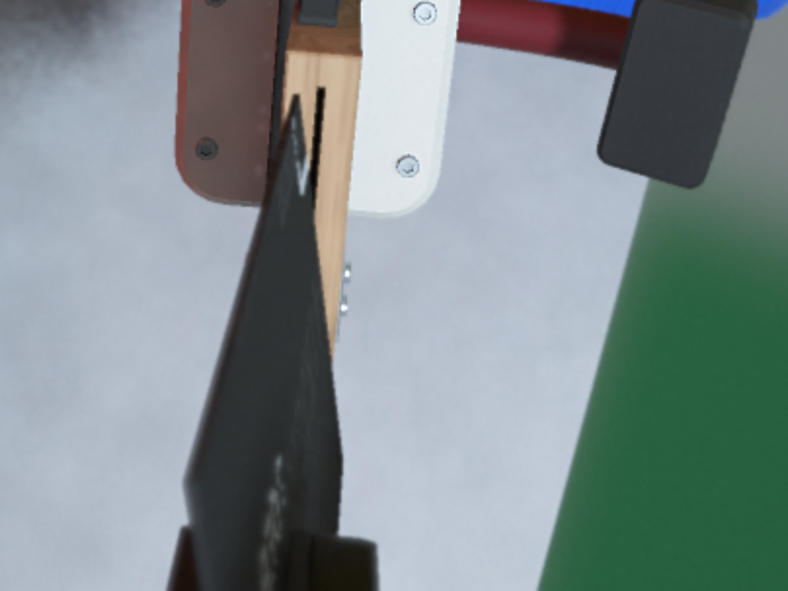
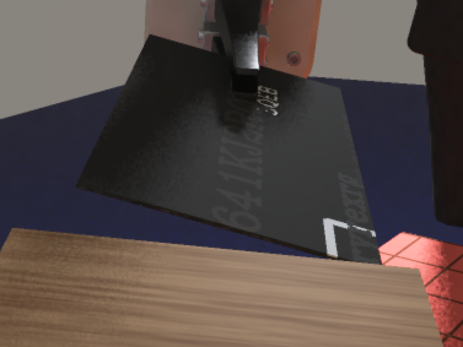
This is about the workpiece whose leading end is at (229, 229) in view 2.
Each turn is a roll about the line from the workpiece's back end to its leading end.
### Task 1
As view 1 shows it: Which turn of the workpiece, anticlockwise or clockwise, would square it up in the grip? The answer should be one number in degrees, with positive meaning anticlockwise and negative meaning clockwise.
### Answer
-11
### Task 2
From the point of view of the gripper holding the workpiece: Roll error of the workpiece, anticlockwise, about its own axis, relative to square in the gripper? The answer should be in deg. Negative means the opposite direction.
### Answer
11
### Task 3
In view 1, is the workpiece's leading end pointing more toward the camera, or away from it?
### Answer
away
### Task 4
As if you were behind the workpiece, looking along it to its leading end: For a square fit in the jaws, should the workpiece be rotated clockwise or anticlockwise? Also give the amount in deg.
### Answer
clockwise, 11°
